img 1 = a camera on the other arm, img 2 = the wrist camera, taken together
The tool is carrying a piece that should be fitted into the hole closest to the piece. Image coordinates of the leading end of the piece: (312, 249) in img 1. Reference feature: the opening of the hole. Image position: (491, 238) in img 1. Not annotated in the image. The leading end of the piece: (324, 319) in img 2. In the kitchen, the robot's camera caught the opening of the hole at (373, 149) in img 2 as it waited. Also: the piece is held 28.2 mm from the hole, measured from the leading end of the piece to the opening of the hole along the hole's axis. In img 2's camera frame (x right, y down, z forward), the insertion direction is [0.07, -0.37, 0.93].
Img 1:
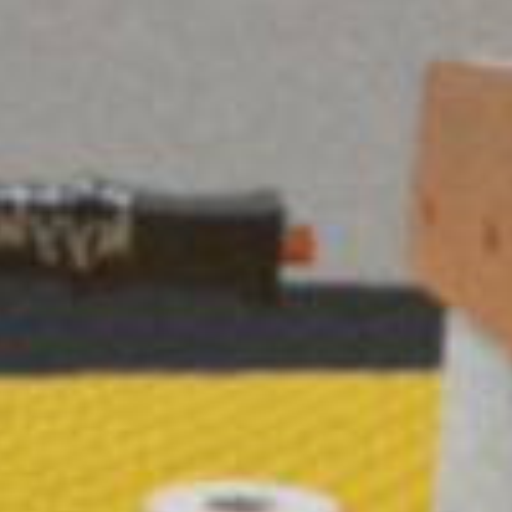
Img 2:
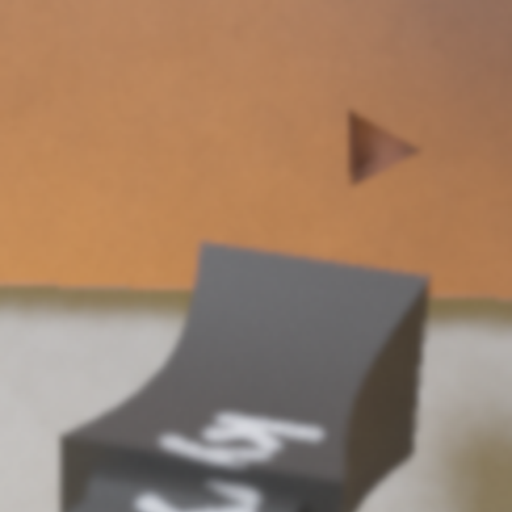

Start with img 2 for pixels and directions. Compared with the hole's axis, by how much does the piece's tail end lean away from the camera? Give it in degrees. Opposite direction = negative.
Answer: 1.7
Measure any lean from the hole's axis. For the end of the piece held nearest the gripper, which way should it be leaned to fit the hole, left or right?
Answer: right
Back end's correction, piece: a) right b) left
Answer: a
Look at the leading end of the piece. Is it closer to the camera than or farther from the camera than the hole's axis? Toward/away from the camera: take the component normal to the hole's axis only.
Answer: farther
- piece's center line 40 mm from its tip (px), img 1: (32, 230)
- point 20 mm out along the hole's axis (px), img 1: (367, 230)
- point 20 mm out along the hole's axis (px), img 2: (340, 236)
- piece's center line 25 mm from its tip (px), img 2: (238, 485)
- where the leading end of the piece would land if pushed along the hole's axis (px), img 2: (371, 186)
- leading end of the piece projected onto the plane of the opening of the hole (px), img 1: (488, 259)
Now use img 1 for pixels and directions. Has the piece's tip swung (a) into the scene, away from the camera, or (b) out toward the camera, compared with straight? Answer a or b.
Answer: b
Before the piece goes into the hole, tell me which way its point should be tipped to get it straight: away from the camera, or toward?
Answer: Away
